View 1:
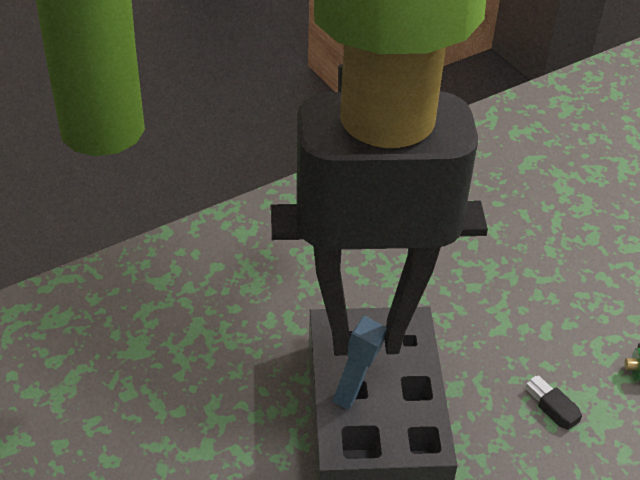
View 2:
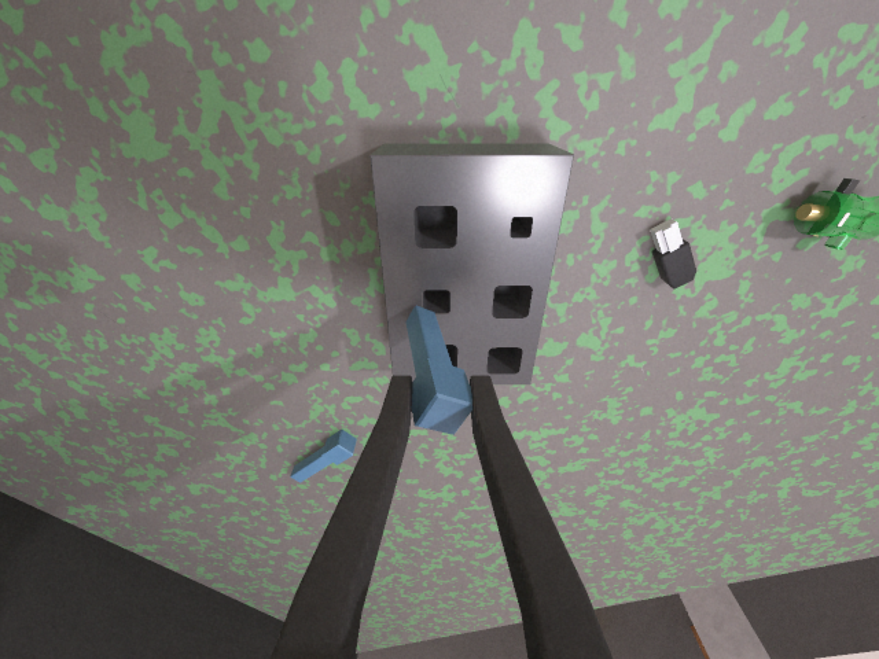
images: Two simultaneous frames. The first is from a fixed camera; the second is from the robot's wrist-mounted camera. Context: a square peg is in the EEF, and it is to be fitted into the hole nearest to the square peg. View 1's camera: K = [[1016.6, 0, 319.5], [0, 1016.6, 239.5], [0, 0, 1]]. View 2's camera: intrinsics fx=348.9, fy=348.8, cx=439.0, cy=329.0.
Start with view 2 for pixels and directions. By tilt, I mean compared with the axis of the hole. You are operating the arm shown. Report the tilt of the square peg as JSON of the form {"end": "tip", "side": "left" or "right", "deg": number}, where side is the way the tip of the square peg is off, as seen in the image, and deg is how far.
{"end": "tip", "side": "left", "deg": 10}

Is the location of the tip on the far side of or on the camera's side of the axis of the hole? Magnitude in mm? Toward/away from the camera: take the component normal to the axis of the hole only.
far side, 9.1 mm

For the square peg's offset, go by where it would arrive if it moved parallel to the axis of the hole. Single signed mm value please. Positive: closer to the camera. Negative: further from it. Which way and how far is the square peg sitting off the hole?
-9.1

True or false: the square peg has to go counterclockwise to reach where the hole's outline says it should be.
True.

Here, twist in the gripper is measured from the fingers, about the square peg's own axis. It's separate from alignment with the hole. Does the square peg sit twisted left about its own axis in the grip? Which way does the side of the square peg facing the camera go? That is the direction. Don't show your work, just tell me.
no

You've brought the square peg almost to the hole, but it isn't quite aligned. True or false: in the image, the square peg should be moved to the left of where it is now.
False

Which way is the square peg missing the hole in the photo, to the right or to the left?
It's missing it to the left.
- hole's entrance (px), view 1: x=356, y=389
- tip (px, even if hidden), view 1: x=343, y=399
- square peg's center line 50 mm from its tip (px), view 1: x=362, y=351
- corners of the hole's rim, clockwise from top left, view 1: x=344, y=381, x=366, y=380, x=368, y=398, x=346, y=399
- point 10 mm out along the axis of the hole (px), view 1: x=357, y=380
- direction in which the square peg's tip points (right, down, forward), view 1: [-0.21, 0.69, 0.69]
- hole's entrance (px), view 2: x=436, y=302
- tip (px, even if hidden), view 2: x=420, y=317
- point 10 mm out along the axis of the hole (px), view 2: x=436, y=312
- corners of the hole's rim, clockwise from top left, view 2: x=422, y=290, x=450, y=290, x=449, y=313, x=423, y=313
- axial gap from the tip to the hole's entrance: 1.5 mm
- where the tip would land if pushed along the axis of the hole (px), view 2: x=420, y=316
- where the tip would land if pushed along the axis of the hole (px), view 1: x=343, y=401
